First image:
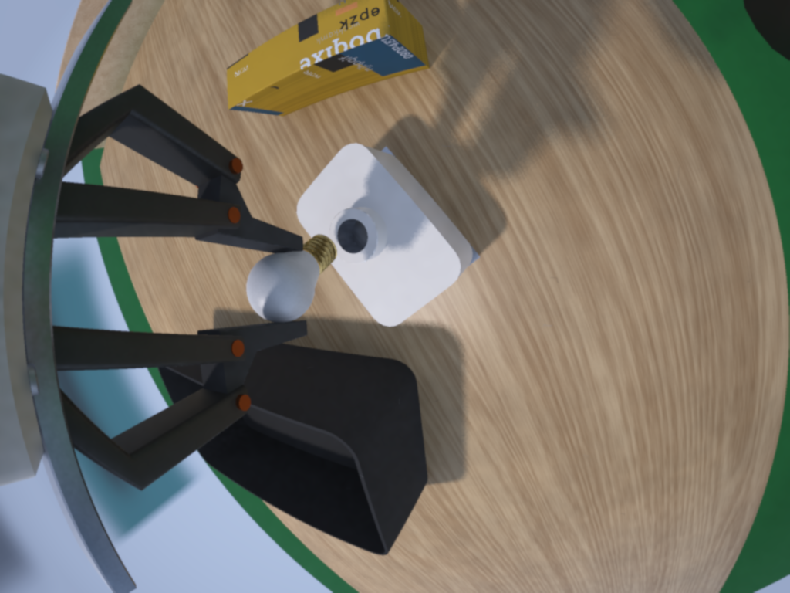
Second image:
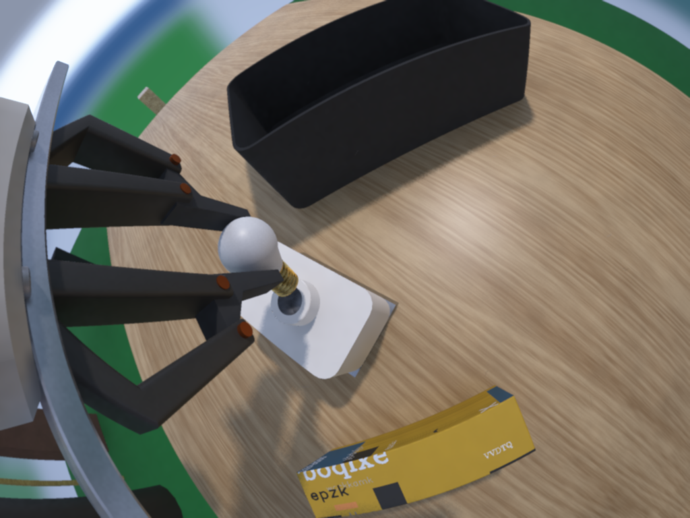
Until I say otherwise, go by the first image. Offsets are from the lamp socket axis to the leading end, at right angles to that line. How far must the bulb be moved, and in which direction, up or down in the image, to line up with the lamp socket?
2.1 mm up
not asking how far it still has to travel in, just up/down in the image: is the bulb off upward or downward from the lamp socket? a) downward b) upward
a
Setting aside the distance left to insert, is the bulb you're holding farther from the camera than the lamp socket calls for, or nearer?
Farther
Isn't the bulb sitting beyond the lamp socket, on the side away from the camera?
Yes
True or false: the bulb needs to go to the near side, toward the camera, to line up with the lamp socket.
True
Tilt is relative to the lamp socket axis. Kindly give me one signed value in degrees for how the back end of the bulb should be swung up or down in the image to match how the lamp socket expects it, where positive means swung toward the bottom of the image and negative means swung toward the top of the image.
-19°
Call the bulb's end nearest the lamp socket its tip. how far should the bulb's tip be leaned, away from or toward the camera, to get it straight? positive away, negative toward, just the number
+7°
